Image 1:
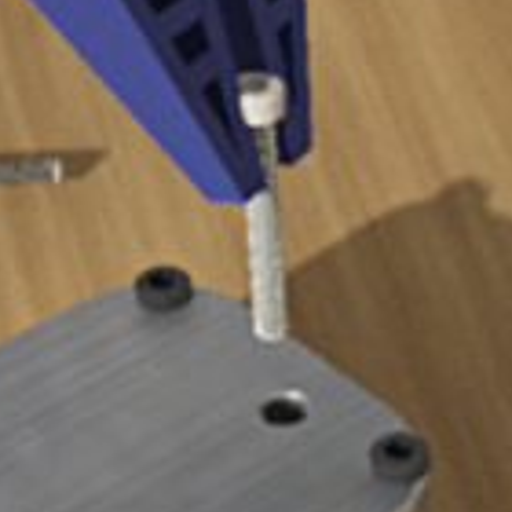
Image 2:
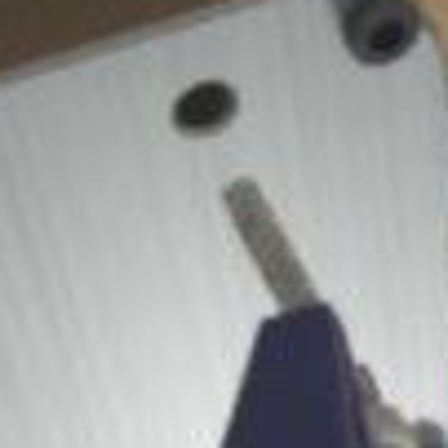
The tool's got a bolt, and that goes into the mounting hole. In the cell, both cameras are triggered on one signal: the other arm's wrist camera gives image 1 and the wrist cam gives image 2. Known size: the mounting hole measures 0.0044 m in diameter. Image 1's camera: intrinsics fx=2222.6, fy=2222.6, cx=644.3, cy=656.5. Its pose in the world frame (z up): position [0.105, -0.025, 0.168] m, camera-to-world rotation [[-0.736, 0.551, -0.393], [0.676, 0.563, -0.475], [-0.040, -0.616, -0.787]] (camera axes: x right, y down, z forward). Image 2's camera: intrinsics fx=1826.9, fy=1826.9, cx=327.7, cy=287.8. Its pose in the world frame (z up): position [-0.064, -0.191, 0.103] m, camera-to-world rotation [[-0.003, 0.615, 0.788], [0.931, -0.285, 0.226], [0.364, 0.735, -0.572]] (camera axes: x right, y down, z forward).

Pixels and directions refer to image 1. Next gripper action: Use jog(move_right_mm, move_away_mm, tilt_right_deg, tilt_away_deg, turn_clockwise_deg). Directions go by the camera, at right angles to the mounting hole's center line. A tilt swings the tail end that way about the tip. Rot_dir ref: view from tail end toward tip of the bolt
jog(0.5, -0.4, -2, -1, 0)

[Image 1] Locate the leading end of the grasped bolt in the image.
(271, 330)

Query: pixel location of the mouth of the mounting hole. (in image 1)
(283, 408)

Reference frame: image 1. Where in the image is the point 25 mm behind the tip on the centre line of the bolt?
(256, 98)

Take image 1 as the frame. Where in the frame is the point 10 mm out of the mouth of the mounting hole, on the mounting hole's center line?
(275, 326)

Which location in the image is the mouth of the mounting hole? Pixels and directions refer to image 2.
(205, 109)

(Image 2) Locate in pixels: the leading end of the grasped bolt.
(239, 192)

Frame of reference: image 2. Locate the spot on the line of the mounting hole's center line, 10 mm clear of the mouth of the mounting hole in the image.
(250, 195)

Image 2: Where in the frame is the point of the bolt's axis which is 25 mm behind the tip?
(374, 443)

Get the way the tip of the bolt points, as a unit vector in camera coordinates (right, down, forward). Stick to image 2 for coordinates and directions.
[-0.36, -0.63, 0.69]

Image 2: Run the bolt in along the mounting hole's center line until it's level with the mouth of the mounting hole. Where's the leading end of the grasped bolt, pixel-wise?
(198, 113)

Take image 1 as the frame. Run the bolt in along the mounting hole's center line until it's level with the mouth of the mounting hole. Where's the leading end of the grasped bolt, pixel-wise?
(278, 406)
